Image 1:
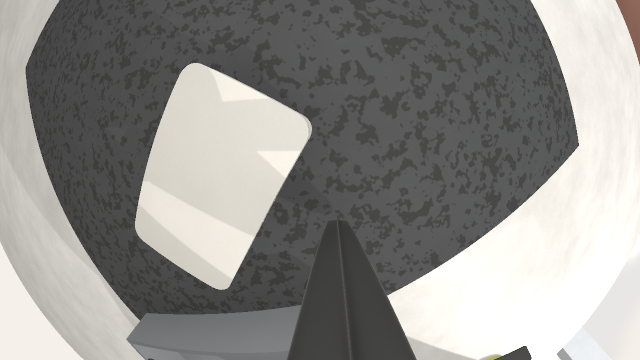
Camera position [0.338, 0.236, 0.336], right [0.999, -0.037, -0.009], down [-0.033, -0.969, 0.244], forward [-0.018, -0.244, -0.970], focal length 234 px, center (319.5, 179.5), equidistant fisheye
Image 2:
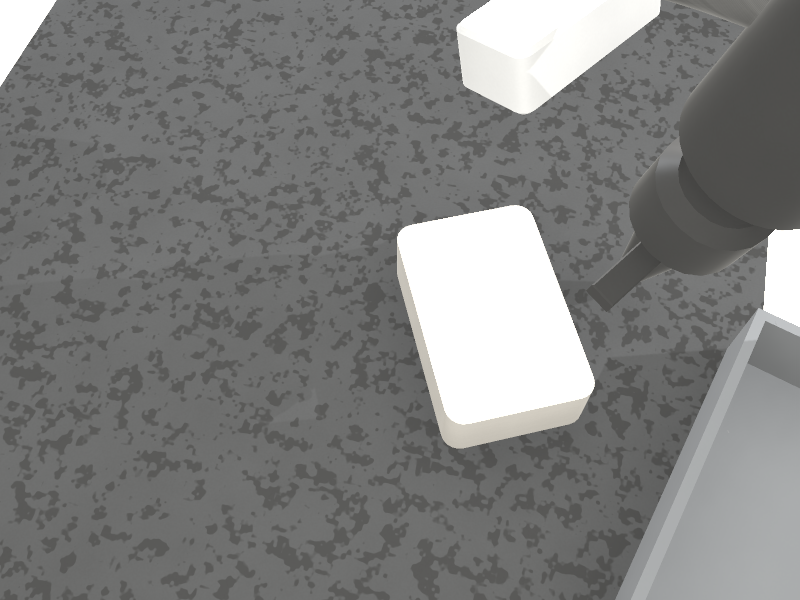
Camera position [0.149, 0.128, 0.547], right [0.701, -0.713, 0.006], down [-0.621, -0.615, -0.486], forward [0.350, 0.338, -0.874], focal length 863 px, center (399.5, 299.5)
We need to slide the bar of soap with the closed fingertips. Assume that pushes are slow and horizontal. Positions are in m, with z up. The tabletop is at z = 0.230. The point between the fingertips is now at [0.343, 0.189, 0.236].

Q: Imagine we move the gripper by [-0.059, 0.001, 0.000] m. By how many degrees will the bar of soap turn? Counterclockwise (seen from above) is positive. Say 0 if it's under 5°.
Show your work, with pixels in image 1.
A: The push goes from [337, 223] to [218, 222].
In image 1, it goes mostly left.
The center of mass is at [212, 181]. Projected to the push's height, it's at [218, 178].
The push's line passes below the center of mass.
Pushing left, below the center of mass, turns it clockwise.
Answer: -28
